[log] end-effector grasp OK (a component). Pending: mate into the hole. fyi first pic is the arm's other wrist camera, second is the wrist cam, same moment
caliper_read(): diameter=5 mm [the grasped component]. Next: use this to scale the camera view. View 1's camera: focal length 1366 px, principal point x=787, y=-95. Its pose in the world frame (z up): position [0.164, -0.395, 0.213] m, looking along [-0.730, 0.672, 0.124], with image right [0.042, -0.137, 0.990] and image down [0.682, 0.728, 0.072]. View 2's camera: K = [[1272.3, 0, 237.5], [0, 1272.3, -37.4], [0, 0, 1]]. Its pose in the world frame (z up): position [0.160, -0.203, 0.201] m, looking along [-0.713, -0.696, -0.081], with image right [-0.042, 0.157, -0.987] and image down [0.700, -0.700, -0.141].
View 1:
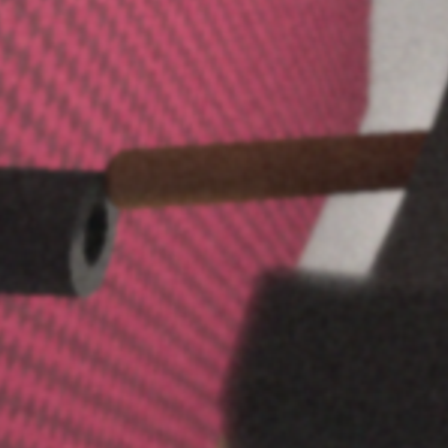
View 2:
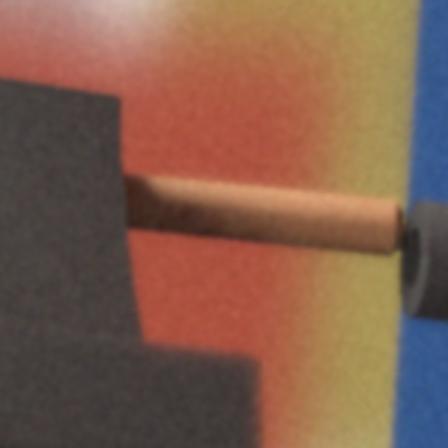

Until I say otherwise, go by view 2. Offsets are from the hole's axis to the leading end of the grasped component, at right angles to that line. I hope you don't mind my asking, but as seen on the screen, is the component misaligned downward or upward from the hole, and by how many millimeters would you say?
Upward, 2.3 mm
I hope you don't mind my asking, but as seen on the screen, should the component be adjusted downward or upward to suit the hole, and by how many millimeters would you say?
Downward, 2.3 mm
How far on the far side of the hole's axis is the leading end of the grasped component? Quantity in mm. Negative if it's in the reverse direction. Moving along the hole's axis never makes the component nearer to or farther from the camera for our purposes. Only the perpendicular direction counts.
3.6
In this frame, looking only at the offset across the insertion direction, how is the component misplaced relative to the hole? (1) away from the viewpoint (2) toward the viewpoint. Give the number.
1
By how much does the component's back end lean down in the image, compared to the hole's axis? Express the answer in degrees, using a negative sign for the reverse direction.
1.3
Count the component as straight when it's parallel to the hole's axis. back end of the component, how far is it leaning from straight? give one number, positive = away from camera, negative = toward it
+7.5°
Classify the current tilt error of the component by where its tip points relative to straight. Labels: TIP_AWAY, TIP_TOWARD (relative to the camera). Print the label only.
TIP_TOWARD
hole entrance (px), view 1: x=96, y=233
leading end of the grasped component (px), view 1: x=112, y=180
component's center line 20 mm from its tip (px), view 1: x=362, y=163
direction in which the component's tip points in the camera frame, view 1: [-1.00, 0.05, -0.08]
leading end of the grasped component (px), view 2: x=401, y=229
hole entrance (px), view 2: x=413, y=258
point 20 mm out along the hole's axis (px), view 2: x=182, y=229
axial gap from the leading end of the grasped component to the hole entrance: 0.4 mm
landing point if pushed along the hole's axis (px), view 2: x=405, y=230
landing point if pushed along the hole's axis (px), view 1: x=107, y=180
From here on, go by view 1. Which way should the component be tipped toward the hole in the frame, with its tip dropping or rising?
rising
